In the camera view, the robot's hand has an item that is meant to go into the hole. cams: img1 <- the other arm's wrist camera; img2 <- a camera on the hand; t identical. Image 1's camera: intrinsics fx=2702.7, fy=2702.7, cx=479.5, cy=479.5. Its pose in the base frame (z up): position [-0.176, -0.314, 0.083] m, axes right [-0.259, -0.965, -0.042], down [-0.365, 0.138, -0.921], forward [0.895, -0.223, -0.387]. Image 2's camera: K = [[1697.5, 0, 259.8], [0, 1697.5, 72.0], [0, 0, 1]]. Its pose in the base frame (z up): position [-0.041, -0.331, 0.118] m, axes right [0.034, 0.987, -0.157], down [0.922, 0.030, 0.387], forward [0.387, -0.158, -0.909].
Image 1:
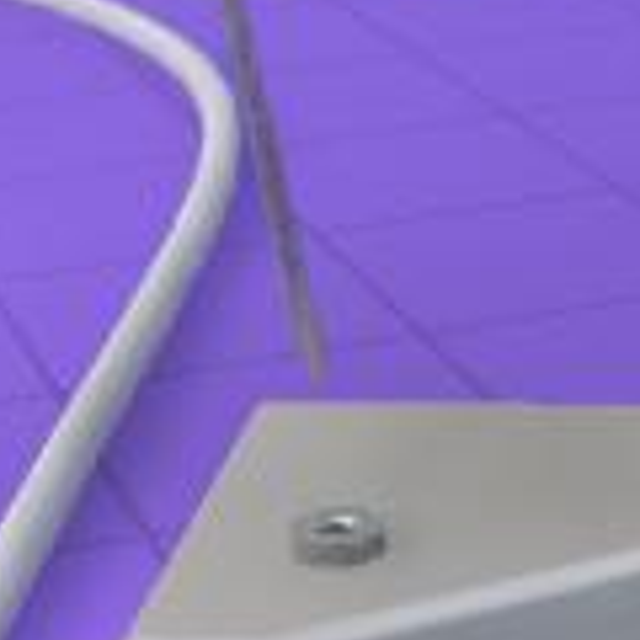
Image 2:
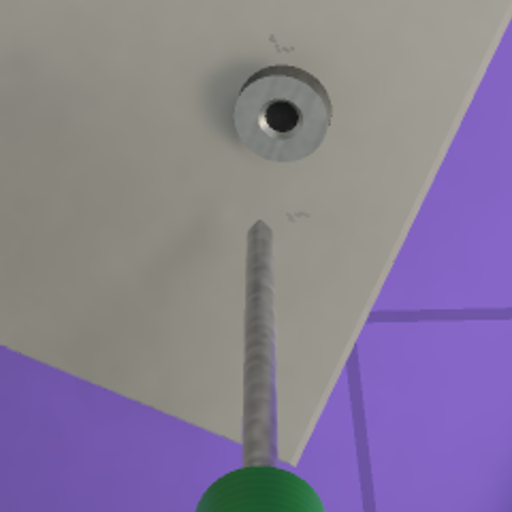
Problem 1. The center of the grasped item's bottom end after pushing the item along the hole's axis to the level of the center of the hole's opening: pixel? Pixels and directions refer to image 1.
[328, 509]
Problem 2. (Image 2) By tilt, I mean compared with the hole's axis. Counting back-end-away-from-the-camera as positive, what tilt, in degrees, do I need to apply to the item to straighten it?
8.2 degrees
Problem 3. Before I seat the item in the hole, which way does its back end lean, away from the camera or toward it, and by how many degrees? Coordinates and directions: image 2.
Toward the camera, by 8.2 degrees.
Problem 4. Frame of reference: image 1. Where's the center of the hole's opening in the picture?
[336, 525]
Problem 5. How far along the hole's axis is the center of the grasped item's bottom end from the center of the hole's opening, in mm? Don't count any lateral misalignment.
10.6 mm
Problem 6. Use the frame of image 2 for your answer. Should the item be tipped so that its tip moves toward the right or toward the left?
Its tip should move toward the right.
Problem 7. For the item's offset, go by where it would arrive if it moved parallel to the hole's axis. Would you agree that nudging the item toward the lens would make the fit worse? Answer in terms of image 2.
No
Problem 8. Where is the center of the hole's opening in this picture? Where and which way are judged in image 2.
[280, 119]
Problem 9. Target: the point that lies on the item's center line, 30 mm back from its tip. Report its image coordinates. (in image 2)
[260, 423]
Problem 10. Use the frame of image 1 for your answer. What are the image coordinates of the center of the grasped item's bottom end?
[319, 383]
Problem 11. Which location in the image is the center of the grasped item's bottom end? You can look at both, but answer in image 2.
[260, 221]
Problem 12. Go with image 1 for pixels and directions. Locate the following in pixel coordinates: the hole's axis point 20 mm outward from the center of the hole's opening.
[320, 281]
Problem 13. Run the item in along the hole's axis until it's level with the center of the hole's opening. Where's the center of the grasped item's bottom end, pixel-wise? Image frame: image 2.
[281, 158]
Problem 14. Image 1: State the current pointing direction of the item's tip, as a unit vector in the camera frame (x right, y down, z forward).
[0.17, 0.85, 0.50]
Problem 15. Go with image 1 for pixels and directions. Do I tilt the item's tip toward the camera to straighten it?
Yes.
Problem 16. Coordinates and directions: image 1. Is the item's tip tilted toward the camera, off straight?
No.
